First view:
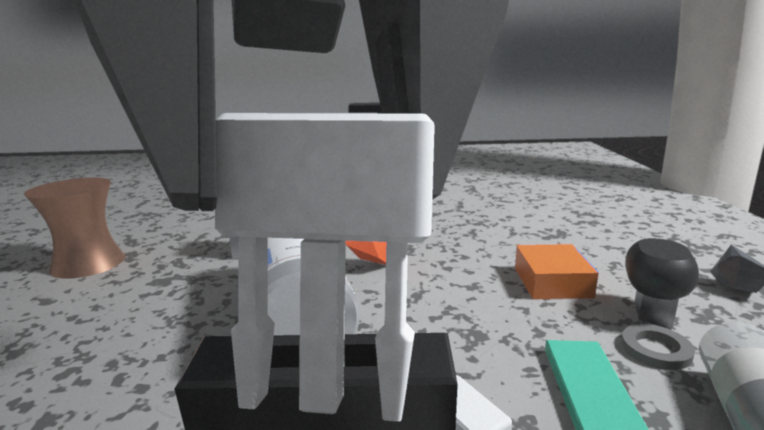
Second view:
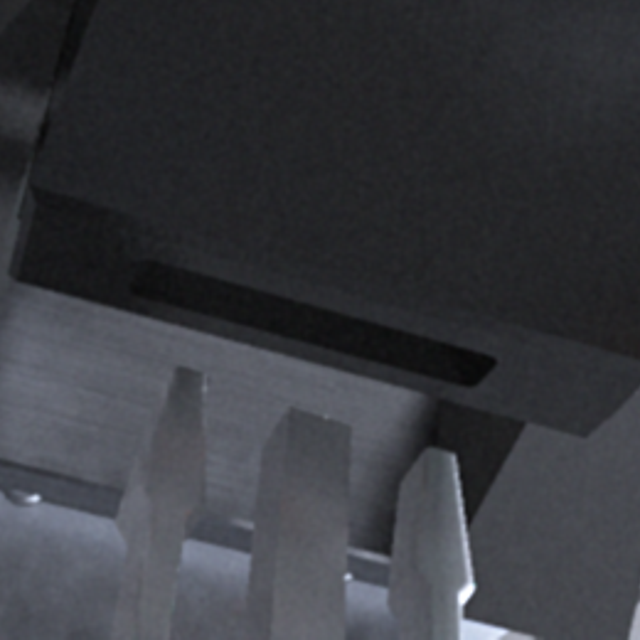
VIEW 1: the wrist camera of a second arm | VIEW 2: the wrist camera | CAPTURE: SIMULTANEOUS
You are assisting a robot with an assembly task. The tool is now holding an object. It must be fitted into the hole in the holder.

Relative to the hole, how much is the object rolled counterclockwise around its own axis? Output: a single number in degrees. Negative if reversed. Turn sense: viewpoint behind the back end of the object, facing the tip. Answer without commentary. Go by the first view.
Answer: -7
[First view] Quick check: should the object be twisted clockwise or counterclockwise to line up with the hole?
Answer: counterclockwise
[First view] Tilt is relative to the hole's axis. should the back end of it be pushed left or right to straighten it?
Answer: left
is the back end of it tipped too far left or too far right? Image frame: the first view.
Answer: right
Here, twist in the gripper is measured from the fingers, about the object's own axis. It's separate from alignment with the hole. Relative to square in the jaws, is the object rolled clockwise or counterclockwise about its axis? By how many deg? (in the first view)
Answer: clockwise, 28°
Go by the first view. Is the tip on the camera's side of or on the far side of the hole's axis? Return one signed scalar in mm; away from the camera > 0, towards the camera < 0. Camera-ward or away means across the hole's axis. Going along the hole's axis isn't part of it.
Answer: -14
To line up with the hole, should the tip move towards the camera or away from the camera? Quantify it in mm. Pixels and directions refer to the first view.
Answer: away, 14 mm
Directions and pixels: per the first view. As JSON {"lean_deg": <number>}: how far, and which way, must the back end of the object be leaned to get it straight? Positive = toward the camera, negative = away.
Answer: {"lean_deg": 18}
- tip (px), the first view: [322, 405]
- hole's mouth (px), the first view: [312, 355]
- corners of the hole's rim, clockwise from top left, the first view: [241, 346], [389, 343], [389, 366], [231, 368]
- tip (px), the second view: [306, 432]
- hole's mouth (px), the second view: [314, 326]
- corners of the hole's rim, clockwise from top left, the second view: [140, 256], [502, 358], [474, 390], [126, 293]
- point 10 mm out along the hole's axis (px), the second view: [287, 458]
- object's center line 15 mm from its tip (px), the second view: [295, 602]
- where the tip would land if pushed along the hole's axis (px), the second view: [311, 408]
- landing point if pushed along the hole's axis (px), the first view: [323, 415]
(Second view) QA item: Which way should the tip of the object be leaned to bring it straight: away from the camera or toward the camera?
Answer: The tip should be leaned 18° toward the camera.
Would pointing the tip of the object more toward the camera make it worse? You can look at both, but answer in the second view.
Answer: No
